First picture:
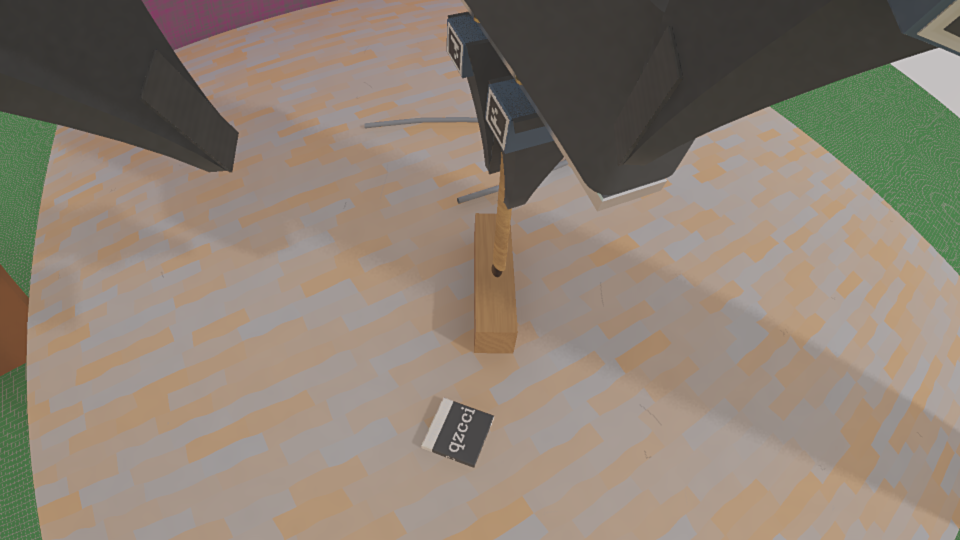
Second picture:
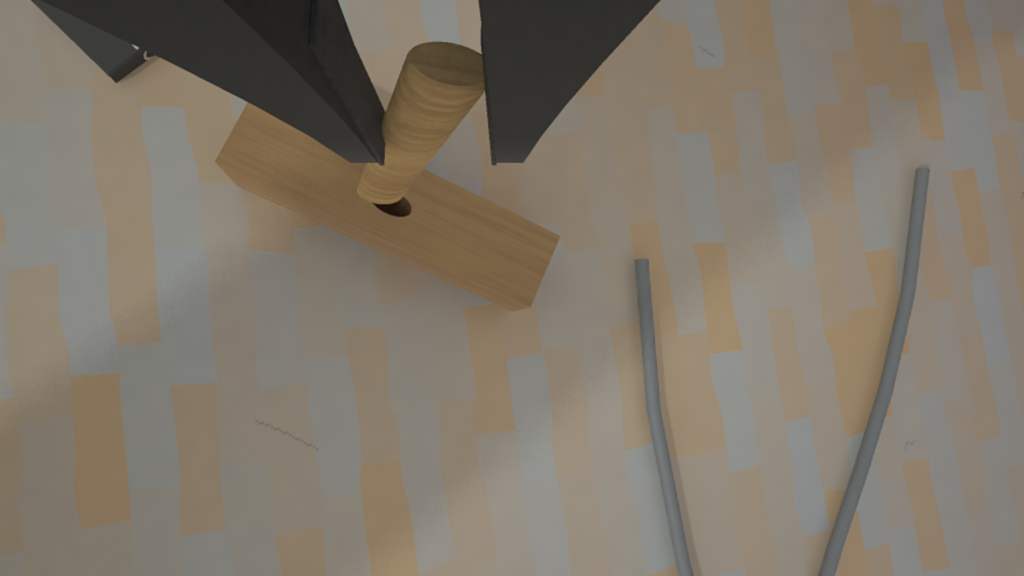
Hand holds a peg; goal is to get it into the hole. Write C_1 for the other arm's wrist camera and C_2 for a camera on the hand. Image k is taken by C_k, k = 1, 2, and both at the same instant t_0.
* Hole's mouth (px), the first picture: [496, 269]
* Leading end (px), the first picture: [498, 265]
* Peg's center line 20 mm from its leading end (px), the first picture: [501, 236]
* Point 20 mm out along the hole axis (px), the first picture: [499, 244]
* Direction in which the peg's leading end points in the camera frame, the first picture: [-0.04, 0.72, 0.69]
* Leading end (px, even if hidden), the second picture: [380, 192]
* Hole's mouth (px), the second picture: [390, 202]
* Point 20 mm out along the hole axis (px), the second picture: [392, 180]
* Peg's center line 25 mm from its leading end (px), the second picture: [394, 166]
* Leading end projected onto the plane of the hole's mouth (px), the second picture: [380, 199]
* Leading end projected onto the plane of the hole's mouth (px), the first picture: [497, 273]
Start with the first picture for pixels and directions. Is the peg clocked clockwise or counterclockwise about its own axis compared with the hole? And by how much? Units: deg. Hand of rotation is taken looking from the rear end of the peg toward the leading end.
23° counterclockwise
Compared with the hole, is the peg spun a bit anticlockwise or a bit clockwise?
anticlockwise
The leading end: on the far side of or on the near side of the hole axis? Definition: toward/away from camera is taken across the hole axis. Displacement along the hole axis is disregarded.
Near side
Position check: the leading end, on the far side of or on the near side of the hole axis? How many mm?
3 mm to the near side
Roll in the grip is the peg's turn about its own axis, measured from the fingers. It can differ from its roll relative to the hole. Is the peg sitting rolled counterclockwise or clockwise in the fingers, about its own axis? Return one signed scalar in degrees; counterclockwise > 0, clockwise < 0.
-1
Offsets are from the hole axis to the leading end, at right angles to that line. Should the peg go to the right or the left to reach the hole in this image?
The left
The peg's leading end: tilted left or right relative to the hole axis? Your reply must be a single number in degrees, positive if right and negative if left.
1
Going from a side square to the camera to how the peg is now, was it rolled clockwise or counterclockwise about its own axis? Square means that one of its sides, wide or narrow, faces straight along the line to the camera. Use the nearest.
Counterclockwise
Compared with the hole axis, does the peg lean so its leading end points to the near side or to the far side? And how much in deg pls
7° to the near side
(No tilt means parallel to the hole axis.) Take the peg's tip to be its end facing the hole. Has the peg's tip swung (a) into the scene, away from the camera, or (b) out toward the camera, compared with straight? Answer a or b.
b
